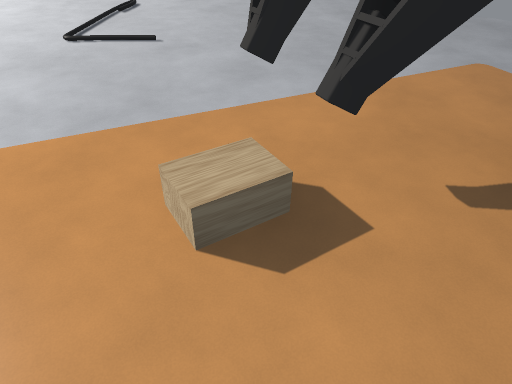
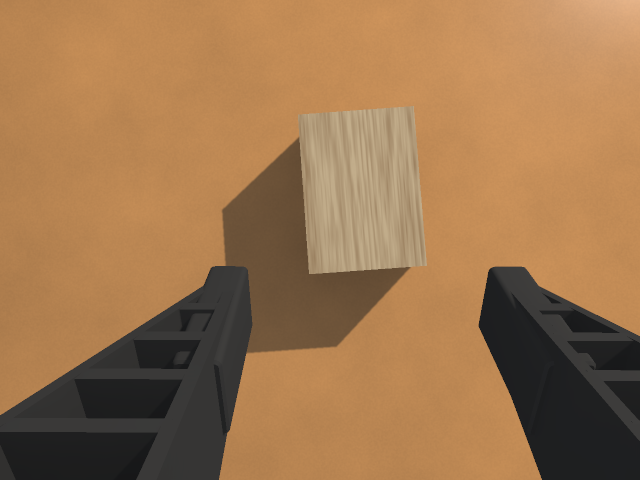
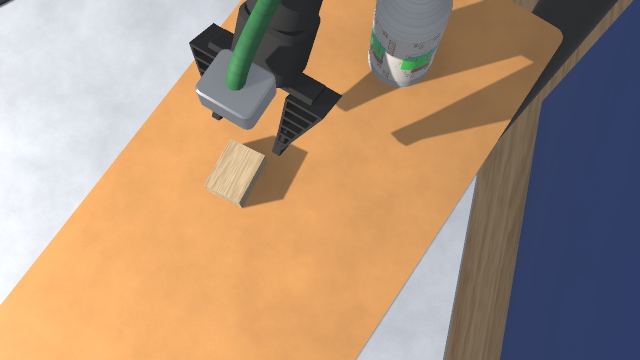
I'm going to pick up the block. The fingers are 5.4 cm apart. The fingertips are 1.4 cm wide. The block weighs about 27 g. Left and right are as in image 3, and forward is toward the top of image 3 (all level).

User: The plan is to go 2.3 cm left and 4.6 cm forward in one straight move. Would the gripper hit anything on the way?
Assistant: No.
